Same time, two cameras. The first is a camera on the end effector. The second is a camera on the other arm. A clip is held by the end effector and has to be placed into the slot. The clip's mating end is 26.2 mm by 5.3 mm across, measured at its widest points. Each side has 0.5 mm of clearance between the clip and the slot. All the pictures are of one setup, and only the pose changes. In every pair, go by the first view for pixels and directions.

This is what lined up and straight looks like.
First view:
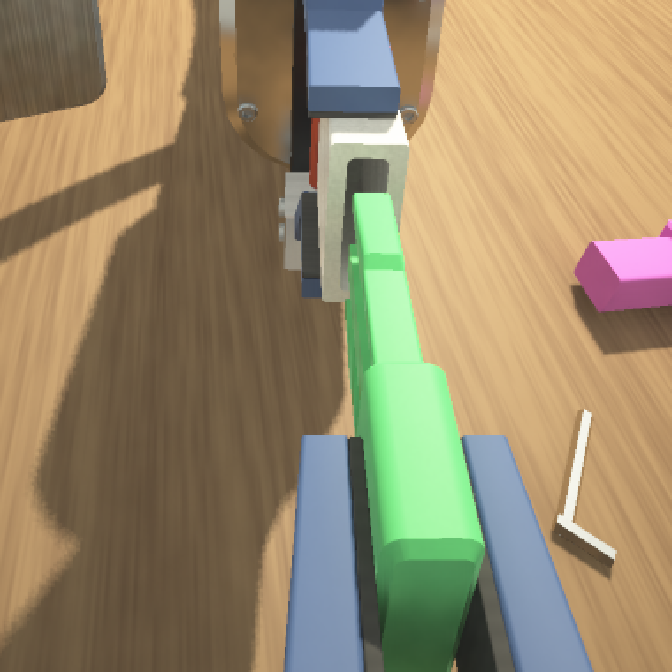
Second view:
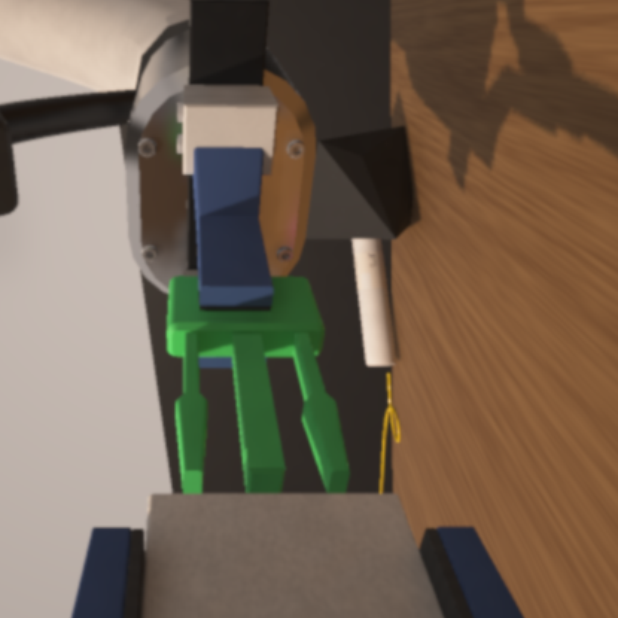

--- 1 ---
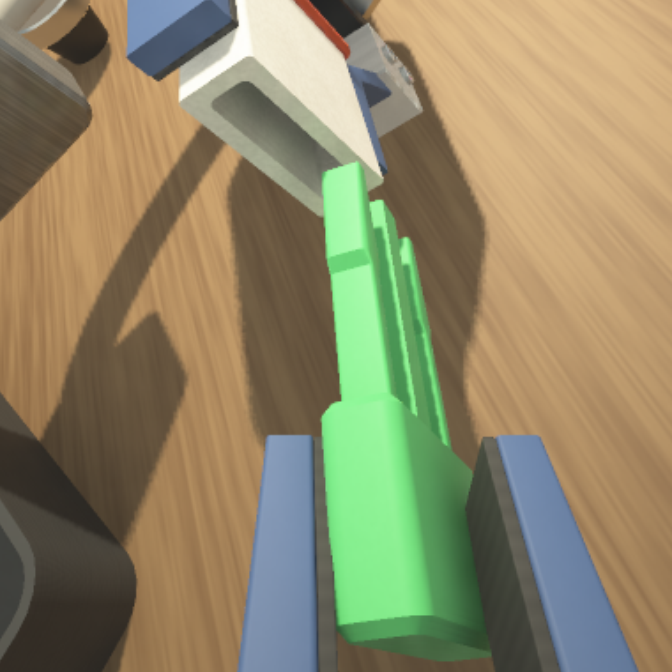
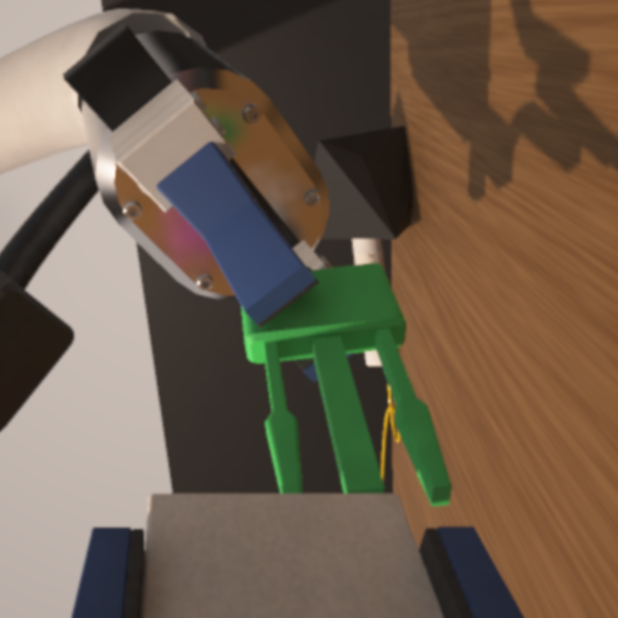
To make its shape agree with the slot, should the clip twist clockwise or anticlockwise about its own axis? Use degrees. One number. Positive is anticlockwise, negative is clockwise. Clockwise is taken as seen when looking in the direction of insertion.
10

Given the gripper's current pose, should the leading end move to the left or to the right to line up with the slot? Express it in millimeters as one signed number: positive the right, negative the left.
-9

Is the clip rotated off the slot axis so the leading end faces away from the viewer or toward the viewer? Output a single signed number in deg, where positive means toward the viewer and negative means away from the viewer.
4

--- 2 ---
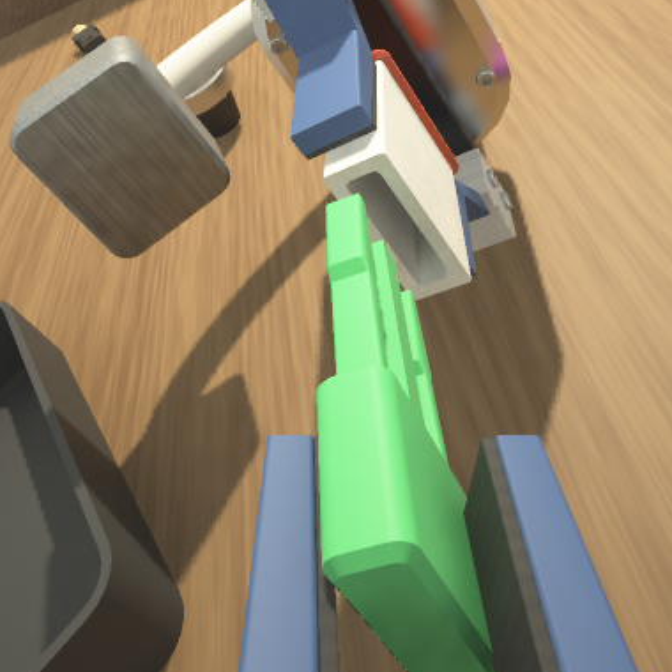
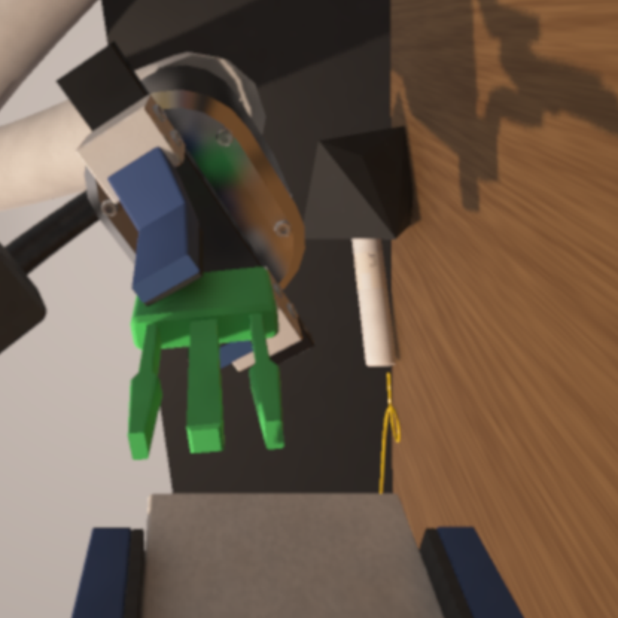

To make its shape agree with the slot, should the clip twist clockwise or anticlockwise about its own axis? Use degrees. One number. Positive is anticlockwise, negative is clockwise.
8

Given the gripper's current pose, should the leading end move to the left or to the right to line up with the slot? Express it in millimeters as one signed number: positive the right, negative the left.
5

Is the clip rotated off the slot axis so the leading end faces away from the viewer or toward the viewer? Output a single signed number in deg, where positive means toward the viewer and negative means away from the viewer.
-1
